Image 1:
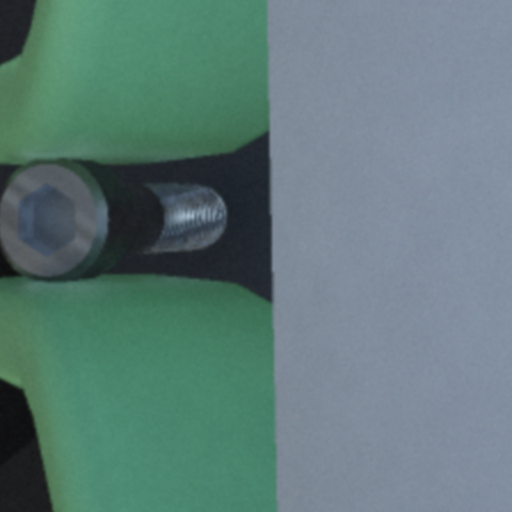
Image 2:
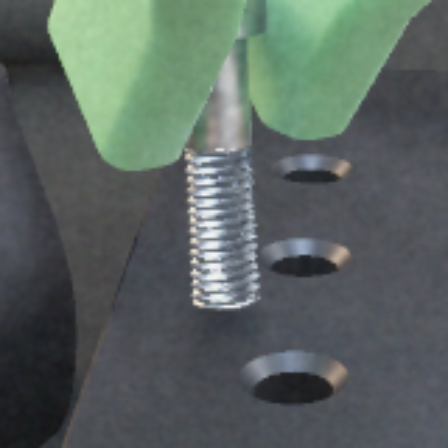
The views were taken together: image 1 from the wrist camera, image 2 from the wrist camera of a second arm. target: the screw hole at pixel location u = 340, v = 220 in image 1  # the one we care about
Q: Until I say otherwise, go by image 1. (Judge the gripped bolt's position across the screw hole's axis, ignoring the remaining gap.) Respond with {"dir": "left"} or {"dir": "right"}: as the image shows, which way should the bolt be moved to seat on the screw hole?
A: {"dir": "right"}
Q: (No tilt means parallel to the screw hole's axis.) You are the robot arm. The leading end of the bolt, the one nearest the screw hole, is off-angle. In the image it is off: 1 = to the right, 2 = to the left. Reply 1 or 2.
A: 1
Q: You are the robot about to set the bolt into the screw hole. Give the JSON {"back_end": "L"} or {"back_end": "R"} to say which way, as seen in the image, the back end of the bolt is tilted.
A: {"back_end": "L"}
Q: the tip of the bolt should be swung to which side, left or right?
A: left
